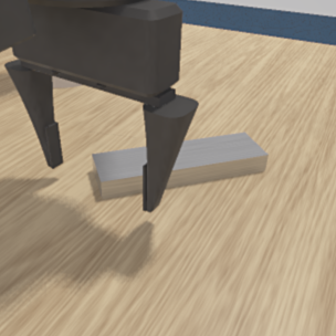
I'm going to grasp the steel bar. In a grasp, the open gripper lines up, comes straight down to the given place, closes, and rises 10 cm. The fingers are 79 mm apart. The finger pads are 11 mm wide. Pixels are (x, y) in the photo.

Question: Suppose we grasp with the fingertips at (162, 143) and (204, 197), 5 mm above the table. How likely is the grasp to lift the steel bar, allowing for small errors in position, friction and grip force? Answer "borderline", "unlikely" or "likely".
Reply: likely
